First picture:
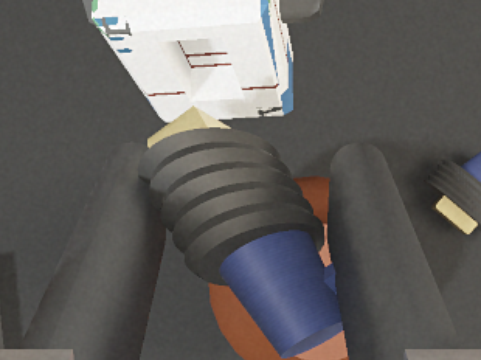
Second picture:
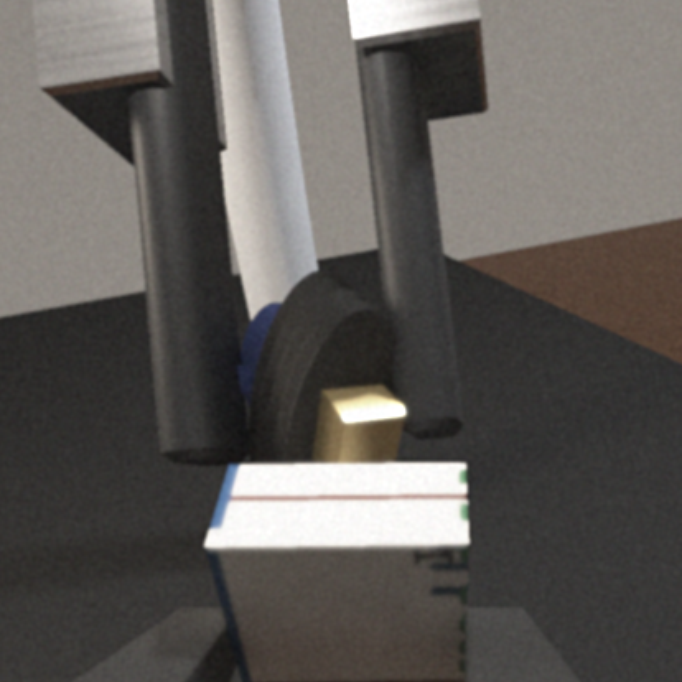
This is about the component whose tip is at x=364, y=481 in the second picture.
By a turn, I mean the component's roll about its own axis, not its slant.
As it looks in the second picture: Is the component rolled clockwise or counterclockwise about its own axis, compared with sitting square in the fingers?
Clockwise
